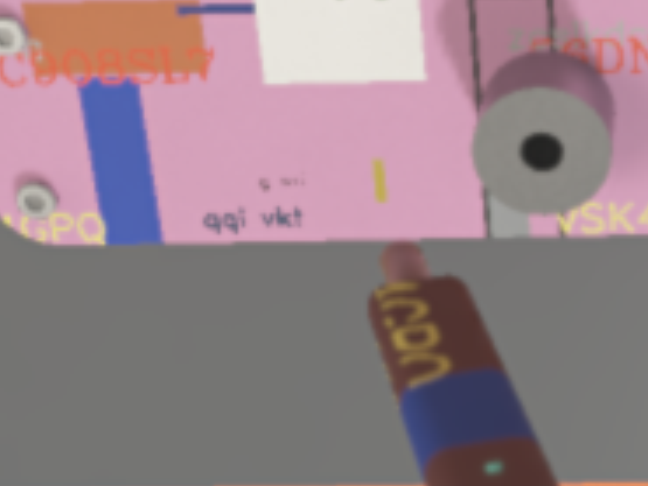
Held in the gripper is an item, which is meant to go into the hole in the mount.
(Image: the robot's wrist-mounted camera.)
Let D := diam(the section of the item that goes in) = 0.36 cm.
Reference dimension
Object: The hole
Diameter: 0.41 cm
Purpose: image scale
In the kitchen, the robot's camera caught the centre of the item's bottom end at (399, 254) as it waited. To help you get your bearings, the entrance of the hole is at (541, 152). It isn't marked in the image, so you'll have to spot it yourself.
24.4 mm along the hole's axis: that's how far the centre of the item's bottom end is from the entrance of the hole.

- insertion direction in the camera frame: [0.02, -0.44, 0.90]
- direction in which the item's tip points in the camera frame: [-0.27, -0.38, 0.89]
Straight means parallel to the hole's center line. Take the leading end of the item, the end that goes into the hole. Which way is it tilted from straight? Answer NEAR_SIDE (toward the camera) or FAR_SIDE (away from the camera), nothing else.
FAR_SIDE
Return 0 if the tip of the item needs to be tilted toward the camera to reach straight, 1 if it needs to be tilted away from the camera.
0
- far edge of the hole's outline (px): (537, 171)
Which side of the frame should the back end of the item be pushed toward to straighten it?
Left
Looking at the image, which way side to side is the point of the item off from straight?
Left
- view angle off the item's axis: 26°
